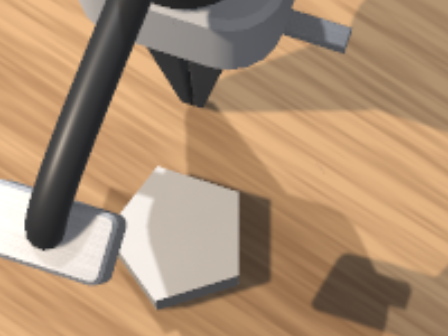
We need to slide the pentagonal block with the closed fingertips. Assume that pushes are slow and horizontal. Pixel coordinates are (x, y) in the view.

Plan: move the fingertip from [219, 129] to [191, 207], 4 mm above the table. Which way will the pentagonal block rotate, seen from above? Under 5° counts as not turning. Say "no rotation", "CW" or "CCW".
no rotation
